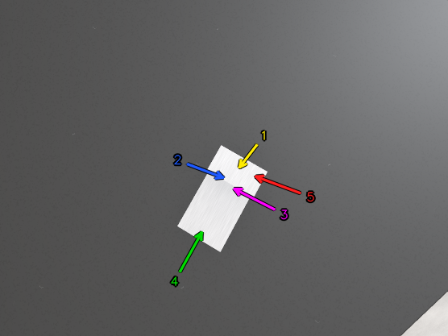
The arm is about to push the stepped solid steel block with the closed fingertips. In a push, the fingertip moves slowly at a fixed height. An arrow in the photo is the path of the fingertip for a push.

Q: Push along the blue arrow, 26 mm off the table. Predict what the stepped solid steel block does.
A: It slides, and turns clockwise by about 20° (seen from above).
